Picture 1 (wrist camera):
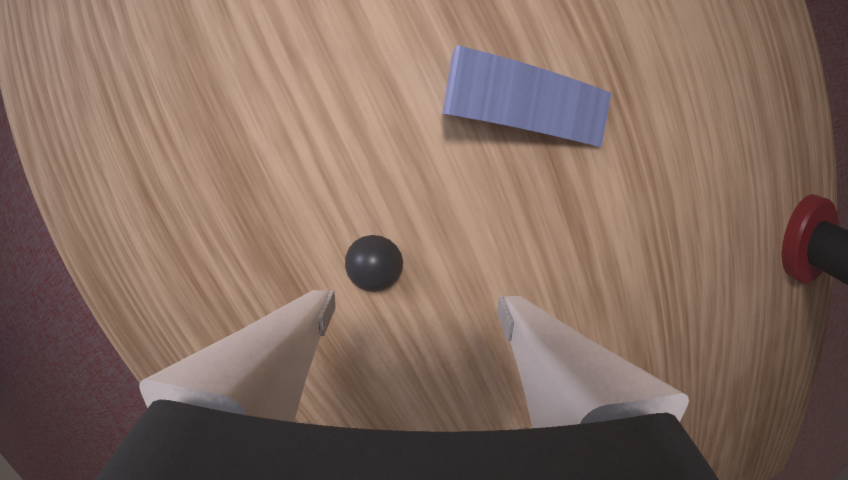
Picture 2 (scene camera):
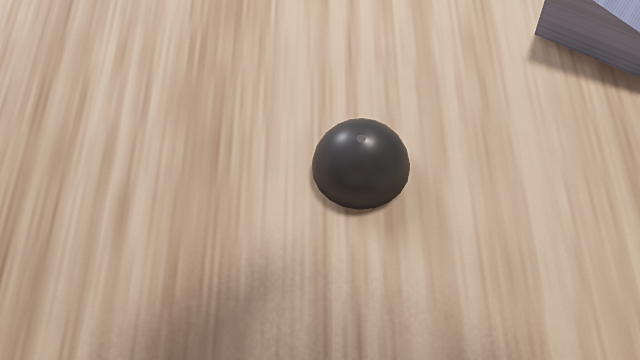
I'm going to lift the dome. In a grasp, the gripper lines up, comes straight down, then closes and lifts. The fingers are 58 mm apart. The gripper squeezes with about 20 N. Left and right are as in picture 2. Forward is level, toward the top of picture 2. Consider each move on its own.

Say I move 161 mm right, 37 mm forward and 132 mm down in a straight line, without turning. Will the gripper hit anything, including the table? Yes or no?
Yes

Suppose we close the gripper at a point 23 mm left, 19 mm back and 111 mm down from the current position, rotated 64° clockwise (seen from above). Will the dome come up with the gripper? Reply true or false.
false

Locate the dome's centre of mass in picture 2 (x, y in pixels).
[360, 156]
